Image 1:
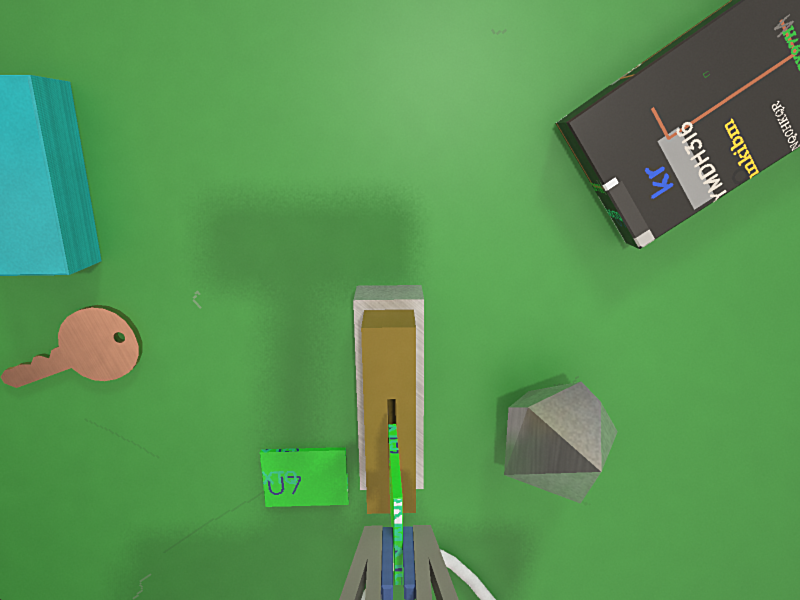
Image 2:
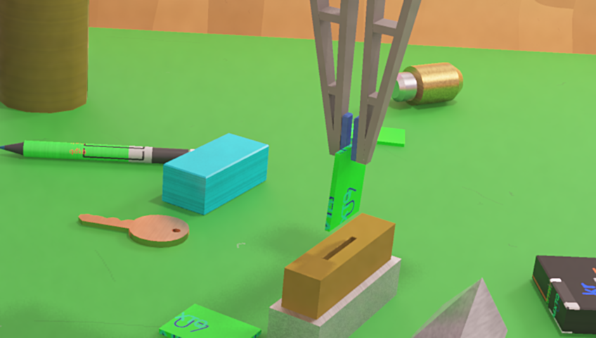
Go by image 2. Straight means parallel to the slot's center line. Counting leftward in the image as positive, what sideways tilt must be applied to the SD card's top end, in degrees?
2°
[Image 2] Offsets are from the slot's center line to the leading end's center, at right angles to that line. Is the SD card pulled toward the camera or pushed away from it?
pulled
